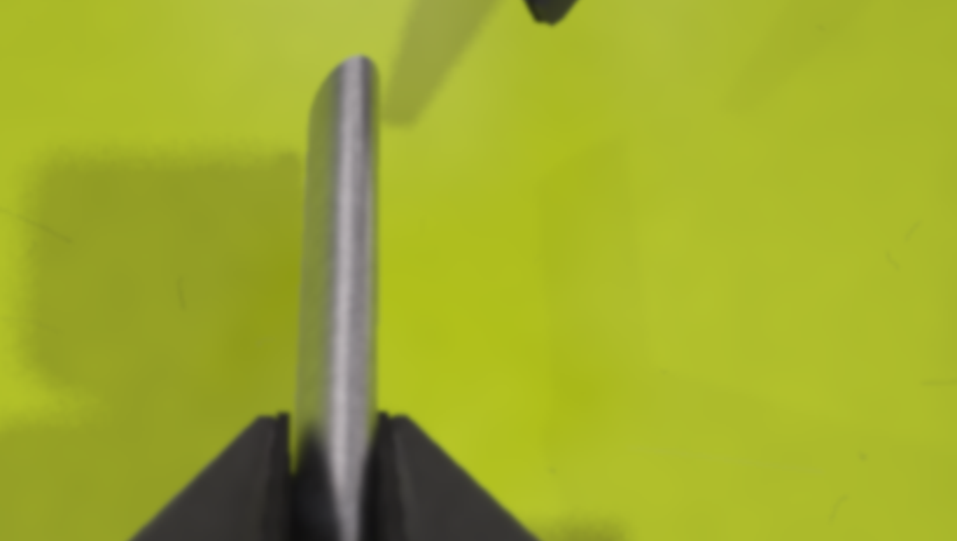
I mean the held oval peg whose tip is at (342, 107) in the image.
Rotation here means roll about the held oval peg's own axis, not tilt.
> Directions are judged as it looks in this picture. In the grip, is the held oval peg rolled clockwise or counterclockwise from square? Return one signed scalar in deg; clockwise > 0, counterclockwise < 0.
+15

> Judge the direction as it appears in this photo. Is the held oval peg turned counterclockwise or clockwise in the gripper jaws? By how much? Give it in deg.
clockwise, 15°
